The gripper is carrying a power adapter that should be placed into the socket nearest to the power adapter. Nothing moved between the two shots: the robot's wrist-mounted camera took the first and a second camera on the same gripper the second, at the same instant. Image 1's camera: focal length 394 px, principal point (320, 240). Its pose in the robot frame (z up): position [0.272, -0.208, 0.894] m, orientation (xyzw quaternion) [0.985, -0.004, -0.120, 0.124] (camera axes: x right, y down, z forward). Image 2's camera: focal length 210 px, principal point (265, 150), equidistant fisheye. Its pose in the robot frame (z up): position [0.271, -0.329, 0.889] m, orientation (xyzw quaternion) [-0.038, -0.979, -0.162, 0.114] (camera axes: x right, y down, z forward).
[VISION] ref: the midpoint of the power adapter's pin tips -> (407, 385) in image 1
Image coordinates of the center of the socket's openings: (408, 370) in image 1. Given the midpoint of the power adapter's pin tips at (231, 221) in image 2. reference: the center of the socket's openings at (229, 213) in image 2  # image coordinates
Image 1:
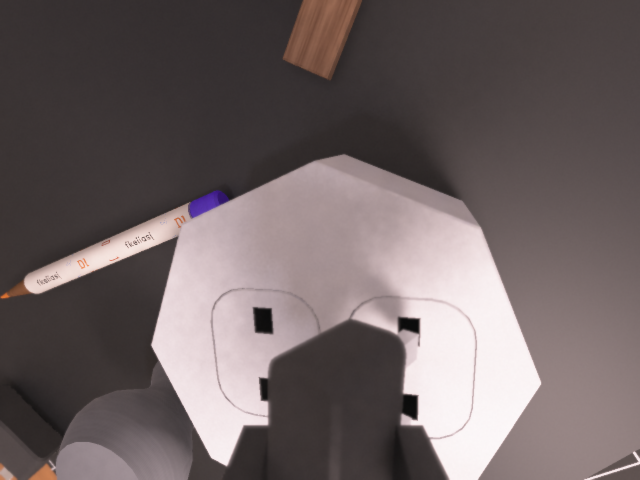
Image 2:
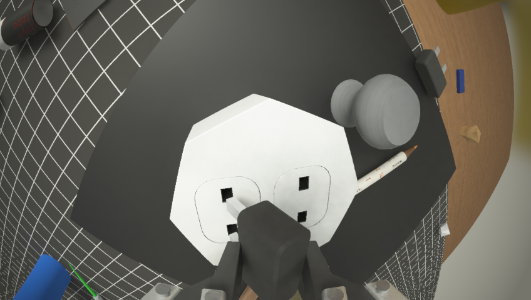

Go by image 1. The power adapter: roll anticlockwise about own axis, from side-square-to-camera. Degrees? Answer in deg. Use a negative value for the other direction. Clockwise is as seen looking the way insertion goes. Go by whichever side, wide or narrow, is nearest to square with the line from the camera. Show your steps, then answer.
Across its leading end, its midline runs from (400, 382) to (415, 388)
Square to the camera, that would run from (401, 378) to (413, 392)
So it's rolled about 34° anticlockwise
So: 34
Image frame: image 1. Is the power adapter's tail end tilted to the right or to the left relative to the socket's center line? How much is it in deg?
25° left
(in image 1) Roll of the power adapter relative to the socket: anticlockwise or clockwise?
Clockwise
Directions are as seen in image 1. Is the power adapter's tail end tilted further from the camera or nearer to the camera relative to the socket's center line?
Nearer
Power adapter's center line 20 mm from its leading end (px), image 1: (363, 426)
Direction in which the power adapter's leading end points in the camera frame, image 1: [0.62, -0.14, 0.77]
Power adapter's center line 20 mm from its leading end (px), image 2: (255, 246)
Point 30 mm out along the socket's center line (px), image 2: (237, 256)
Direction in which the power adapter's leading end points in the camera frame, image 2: [-0.62, -0.31, 0.72]
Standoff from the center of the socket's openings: 6.6 mm
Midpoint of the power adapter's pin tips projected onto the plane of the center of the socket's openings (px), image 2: (229, 213)
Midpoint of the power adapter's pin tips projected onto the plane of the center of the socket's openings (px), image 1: (408, 370)
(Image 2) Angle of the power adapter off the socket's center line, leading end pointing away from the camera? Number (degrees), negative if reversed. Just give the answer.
-5
